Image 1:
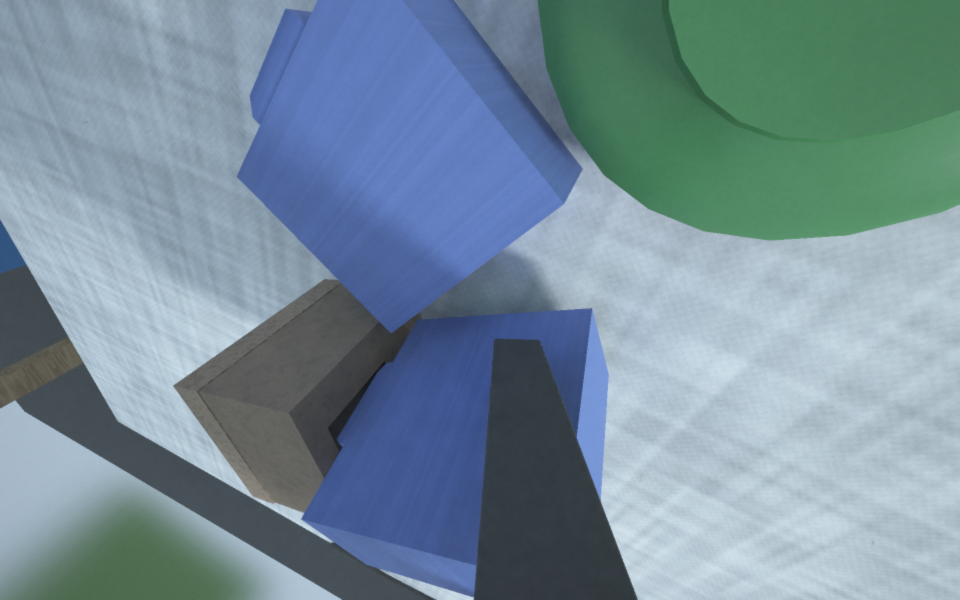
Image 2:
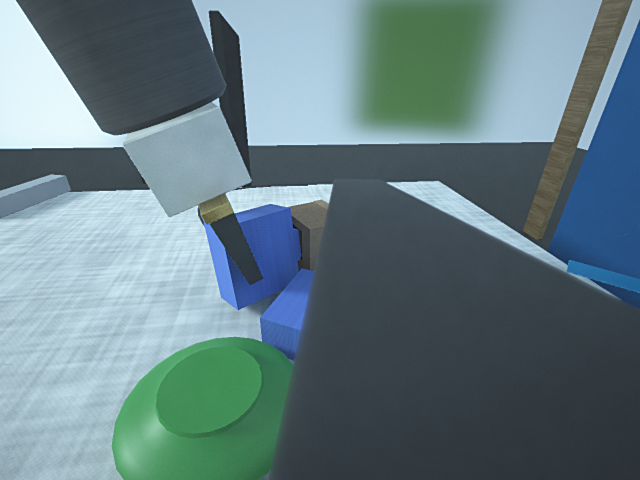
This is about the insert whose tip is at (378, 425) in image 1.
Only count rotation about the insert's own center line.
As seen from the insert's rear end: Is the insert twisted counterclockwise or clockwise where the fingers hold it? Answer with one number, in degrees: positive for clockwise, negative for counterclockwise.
-10

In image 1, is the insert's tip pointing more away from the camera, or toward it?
away
